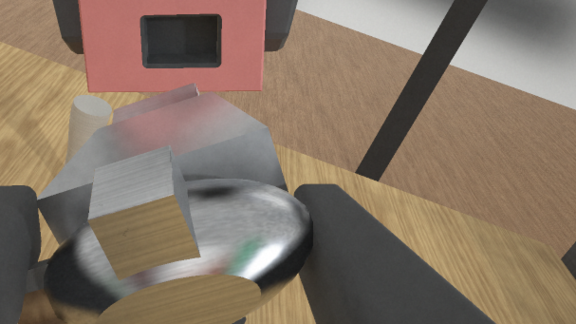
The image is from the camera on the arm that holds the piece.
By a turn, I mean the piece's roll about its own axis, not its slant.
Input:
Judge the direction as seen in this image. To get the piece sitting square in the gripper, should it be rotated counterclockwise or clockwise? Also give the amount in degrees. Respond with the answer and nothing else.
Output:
Clockwise, 19 degrees
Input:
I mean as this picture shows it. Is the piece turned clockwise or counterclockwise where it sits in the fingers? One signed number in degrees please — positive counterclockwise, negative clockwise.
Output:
19
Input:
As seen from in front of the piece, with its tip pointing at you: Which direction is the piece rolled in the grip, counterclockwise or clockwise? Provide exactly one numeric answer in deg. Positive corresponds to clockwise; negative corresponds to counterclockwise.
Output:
19
